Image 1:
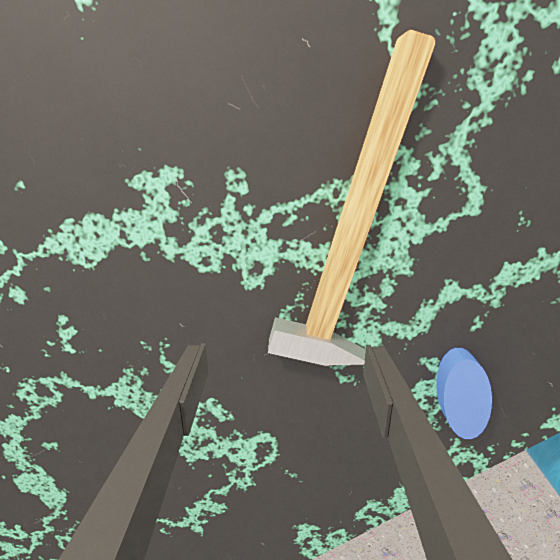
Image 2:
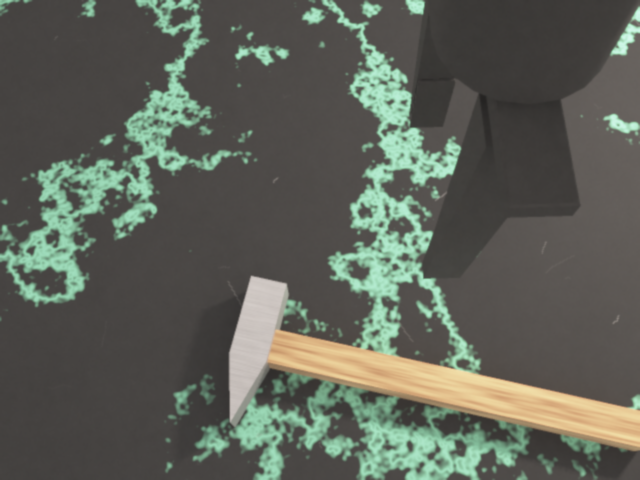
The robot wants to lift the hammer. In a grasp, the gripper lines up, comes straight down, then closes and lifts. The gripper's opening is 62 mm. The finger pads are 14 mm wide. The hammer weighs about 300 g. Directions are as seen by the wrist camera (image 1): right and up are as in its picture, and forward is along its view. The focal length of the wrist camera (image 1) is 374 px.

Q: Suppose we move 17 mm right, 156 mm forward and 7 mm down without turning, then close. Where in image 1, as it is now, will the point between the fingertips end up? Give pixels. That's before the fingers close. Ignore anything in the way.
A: [304, 327]

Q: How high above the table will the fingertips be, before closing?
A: 19 mm

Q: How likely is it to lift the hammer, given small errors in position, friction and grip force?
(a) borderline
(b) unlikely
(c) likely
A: b
